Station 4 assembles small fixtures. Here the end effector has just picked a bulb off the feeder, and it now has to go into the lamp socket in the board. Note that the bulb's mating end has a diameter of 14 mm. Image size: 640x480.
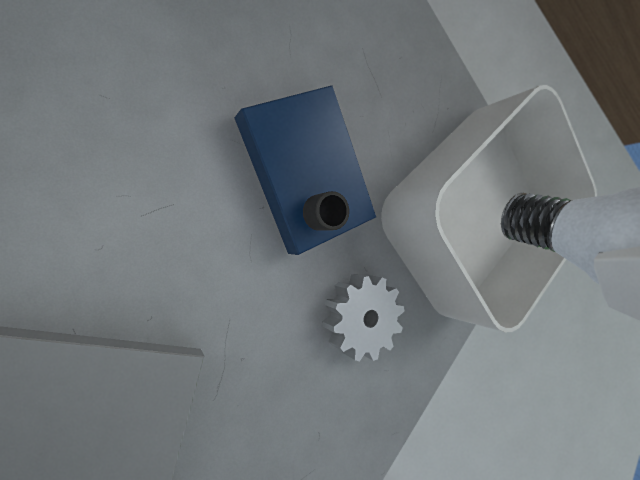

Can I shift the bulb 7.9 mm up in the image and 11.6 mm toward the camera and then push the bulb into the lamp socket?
No. Swing the bulb's tail end 15 degrees up in the image, pivoting on its leading end. Then make that move, and guide it straight in.
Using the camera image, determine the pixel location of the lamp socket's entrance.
(333, 210)
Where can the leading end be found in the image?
(515, 215)
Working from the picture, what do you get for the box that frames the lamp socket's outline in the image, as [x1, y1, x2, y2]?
[319, 195, 346, 226]
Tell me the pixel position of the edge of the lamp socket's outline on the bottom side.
(334, 226)
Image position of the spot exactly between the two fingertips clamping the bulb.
(628, 242)
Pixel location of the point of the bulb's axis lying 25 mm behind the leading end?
(622, 238)
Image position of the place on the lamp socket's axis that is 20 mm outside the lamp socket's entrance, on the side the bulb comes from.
(355, 207)
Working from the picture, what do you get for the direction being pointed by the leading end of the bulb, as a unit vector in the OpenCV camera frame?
[-0.47, -0.27, 0.84]
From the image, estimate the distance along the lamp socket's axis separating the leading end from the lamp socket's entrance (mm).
83.6 mm
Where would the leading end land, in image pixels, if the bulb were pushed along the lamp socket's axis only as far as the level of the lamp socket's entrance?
(354, 224)
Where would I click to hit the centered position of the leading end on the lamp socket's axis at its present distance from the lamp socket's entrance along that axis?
(486, 189)
